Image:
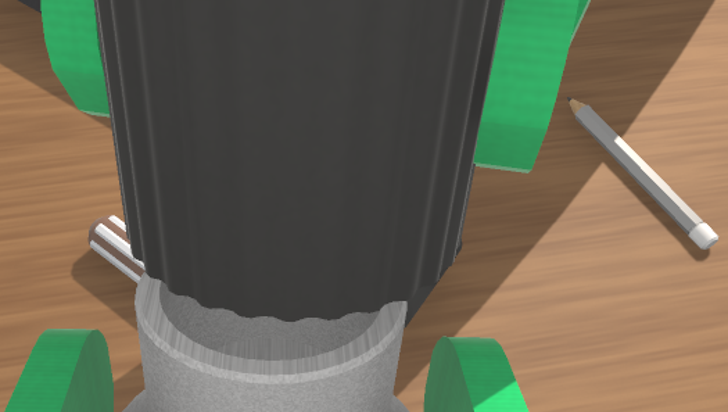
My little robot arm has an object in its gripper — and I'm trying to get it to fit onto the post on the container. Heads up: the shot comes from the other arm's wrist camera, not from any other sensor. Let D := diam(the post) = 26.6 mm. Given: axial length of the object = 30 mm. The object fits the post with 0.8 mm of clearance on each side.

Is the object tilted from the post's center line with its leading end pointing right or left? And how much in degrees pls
right, 0.8°
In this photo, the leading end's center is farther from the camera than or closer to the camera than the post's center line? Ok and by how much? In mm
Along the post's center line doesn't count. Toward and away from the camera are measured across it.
farther, 4.1 mm
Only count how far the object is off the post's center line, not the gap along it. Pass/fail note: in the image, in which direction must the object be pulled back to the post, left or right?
Left
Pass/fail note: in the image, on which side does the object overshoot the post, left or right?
Right
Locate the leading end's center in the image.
[292, 220]
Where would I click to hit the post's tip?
[271, 287]
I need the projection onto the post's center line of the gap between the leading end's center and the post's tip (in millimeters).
5.2 mm
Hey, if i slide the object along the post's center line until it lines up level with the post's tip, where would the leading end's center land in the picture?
[290, 264]
